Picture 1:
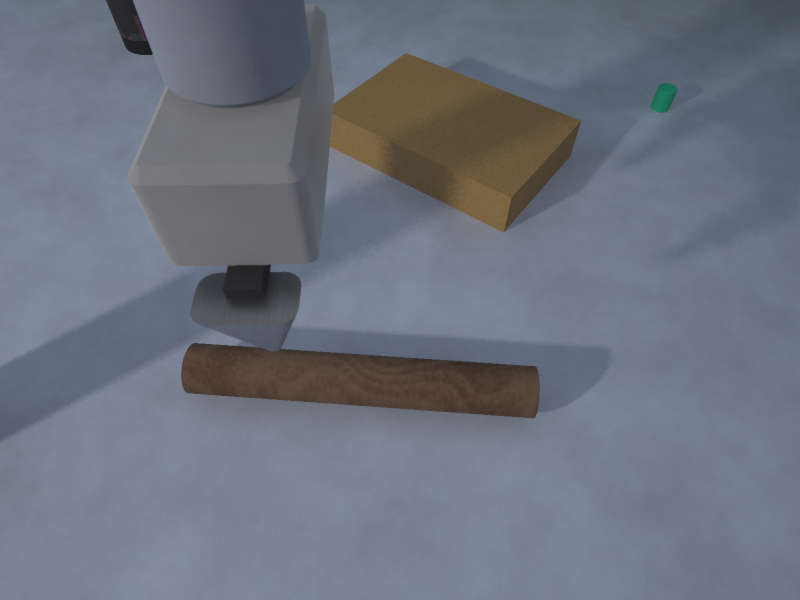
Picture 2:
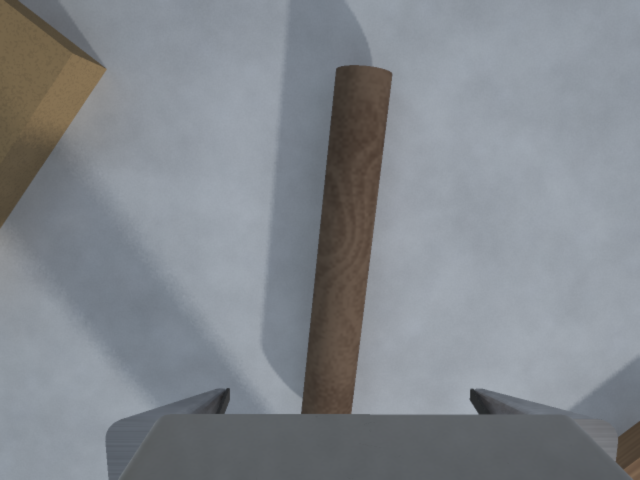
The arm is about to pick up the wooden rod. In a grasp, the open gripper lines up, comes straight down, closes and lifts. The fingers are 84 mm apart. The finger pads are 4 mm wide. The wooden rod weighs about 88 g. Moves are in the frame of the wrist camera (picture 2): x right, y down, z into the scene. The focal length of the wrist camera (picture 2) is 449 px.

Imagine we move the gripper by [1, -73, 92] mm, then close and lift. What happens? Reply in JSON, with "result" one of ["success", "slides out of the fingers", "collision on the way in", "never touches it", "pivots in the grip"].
{"result": "success"}

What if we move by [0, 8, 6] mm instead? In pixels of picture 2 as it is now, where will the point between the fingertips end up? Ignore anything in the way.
[348, 409]

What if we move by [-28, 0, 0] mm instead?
[270, 393]
